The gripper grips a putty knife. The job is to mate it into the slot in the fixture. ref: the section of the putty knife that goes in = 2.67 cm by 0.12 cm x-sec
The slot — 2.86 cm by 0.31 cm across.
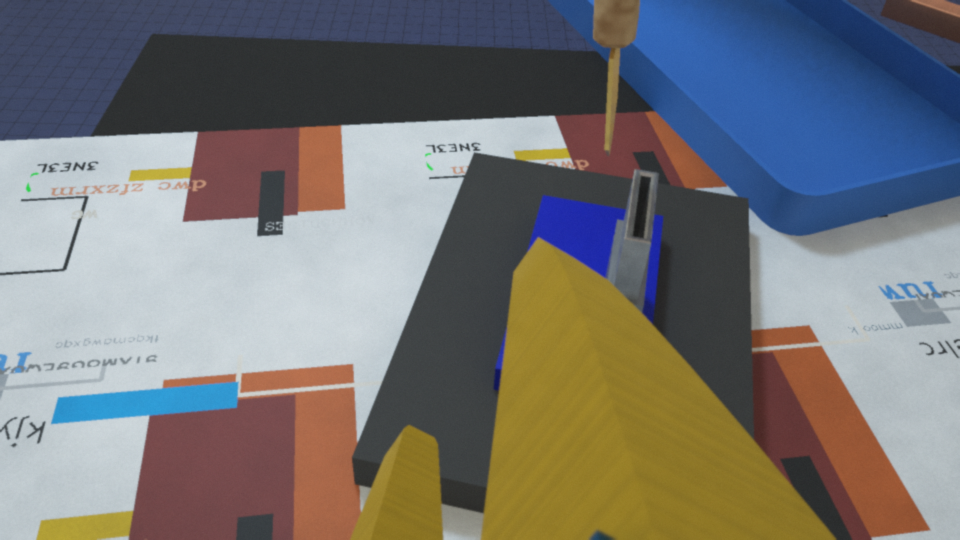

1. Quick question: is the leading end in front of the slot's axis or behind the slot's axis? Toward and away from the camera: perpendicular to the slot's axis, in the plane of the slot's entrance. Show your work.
Leading end at (609, 147), slot at (642, 203)
Gap along the axis ≈ 10.4 mm
Pushed straight in, it lands at (604, 176)
Its miss has a component of 19.6 px away from the viewer
Scale that way ≈ 2.09 px/mm
Offset = 19.6 / 2.09 = 9.4 mm
Answer: Behind
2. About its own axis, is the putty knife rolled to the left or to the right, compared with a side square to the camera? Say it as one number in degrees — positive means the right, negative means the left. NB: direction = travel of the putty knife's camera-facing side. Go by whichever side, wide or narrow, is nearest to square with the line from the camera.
-3
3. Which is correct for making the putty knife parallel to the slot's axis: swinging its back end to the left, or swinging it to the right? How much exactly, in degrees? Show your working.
Leading end at (609, 147)
30 mm back along its center line: (615, 50)
If it were straight, that would be at (627, 51)
The difference has a component of 12.4 px to the left
At about 3.88 px/mm, that's 12.4 / 3.88 = 3.2 mm
Its back end leans asin(3.2 / 30) = 6° that way, so its leading end points to the right
Answer: 6° right
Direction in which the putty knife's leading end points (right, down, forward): [0.06, 0.74, 0.67]
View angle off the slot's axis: 53°
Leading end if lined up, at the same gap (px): (649, 173)
